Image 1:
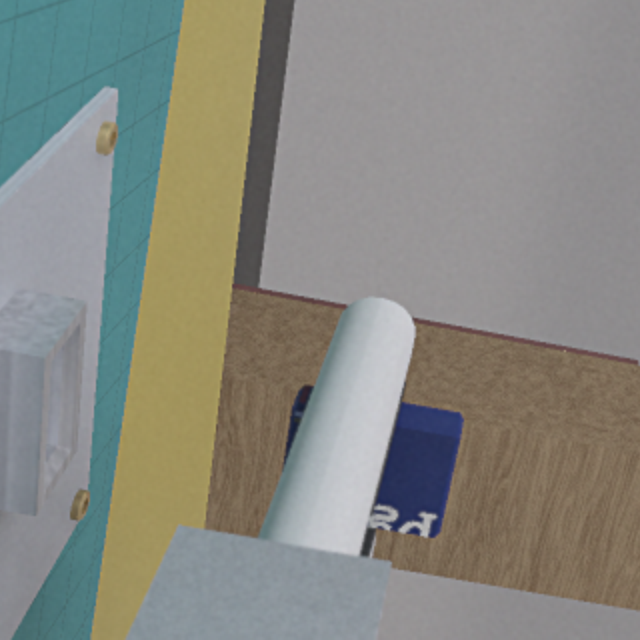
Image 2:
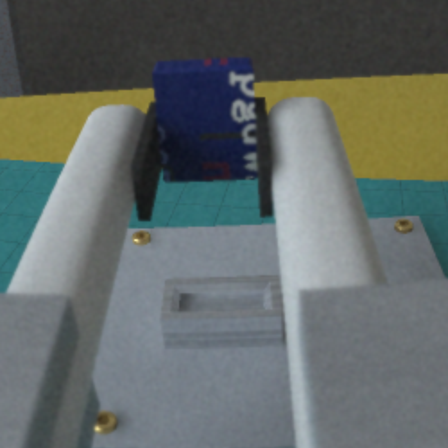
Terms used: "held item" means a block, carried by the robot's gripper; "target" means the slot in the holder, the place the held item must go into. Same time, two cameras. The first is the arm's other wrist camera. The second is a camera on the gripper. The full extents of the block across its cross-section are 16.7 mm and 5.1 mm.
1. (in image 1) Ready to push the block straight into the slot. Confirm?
Yes. It's lined up and straight, so push it straight in.
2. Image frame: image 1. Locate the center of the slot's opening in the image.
(62, 407)
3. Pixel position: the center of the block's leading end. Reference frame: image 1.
(287, 447)
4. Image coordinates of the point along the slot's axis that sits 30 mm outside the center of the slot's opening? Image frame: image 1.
(295, 449)
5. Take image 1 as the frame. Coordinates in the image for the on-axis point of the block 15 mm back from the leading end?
(402, 467)
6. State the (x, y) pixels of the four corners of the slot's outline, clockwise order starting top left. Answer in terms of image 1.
(75, 336), (68, 447), (48, 478), (55, 364)
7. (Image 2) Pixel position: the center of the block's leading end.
(210, 175)
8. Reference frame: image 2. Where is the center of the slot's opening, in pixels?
(221, 296)
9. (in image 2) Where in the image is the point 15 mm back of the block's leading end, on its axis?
(205, 99)
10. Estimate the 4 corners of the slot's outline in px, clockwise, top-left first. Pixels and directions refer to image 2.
(179, 288), (263, 285), (265, 305), (177, 307)
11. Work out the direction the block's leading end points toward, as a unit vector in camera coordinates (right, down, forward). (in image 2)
[0.04, 0.91, 0.42]
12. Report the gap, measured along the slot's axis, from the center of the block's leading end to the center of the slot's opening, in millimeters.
29.0
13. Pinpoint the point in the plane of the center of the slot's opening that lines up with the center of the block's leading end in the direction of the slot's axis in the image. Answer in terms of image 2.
(220, 297)
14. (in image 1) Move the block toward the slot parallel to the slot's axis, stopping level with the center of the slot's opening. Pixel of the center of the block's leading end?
(61, 407)
